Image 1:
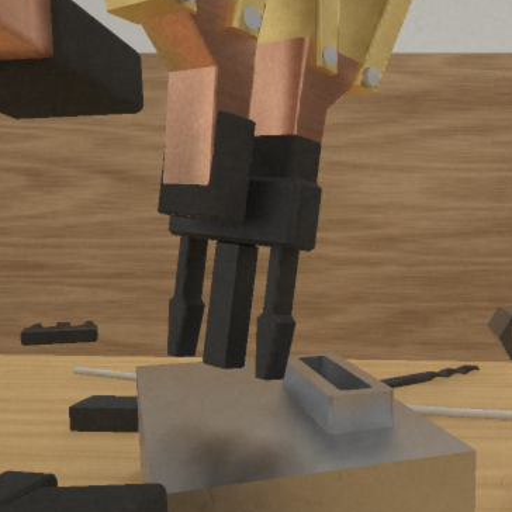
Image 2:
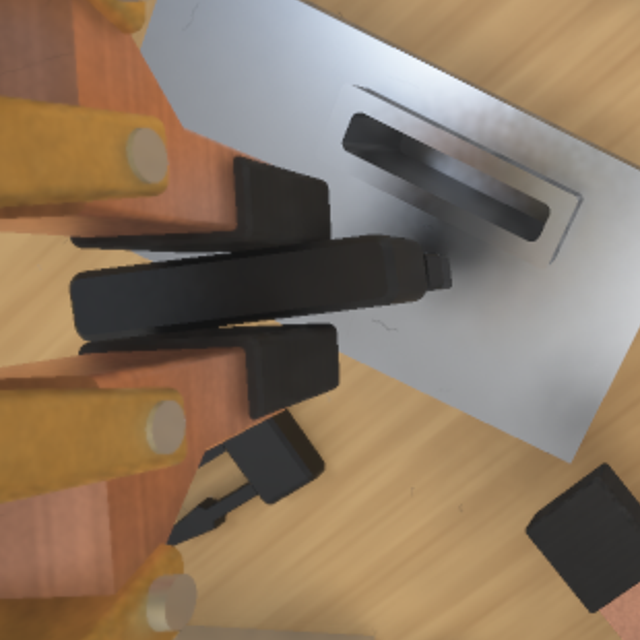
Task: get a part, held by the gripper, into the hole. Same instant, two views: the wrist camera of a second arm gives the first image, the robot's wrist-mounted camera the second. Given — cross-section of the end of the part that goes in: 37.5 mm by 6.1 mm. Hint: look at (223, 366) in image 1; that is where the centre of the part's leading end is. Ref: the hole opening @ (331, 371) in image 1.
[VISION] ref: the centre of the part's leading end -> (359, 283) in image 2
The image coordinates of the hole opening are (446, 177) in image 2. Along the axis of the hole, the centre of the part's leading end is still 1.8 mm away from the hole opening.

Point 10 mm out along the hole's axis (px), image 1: (331, 329)
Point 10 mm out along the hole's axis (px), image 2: (428, 179)
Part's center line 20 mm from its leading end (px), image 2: (311, 285)
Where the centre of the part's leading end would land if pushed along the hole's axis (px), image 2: (363, 281)
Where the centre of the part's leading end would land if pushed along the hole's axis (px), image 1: (223, 373)
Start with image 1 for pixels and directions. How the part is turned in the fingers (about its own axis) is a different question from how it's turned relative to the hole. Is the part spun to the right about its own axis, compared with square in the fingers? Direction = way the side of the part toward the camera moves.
Yes
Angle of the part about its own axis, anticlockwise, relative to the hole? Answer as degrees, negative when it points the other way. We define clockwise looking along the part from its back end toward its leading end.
33.6
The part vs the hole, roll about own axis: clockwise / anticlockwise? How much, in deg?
33.6 deg anticlockwise
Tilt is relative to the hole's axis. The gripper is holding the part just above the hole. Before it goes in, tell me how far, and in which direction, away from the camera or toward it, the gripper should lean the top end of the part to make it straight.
3.3 degrees, toward the camera
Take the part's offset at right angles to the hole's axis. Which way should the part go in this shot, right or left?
It should go right.
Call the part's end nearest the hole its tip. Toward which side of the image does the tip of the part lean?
Left
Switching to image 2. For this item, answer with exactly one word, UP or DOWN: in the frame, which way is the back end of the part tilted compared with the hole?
UP
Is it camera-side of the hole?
No.
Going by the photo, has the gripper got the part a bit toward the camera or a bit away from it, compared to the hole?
A bit away from the camera, 20.7 mm.
